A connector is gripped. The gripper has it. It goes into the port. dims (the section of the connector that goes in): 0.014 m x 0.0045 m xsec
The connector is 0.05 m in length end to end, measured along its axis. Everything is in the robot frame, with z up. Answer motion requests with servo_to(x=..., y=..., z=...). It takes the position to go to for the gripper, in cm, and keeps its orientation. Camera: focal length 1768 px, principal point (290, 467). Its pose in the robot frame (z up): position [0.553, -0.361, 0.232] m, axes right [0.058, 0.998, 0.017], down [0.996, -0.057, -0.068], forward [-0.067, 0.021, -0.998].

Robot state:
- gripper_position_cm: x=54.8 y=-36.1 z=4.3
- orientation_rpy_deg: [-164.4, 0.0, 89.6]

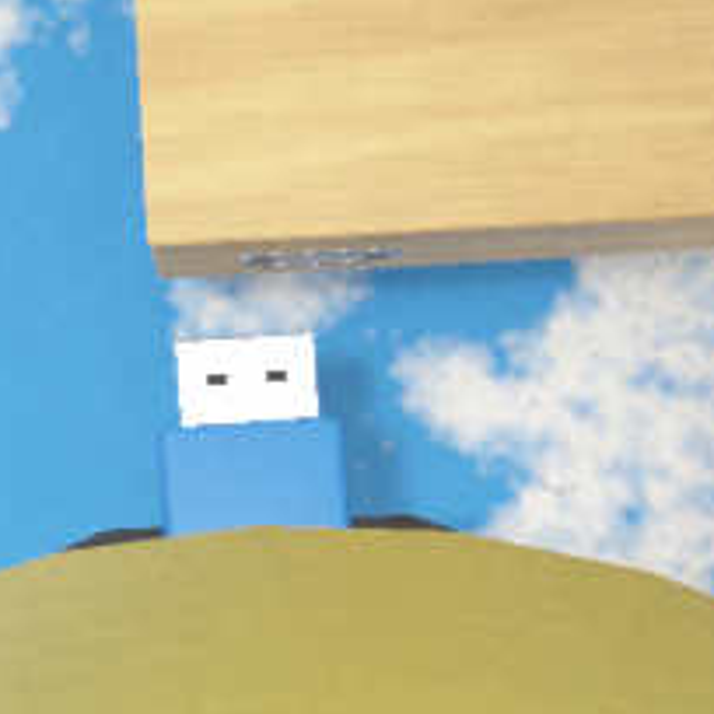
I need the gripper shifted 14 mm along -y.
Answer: servo_to(x=54.8, y=-37.5, z=4.3)
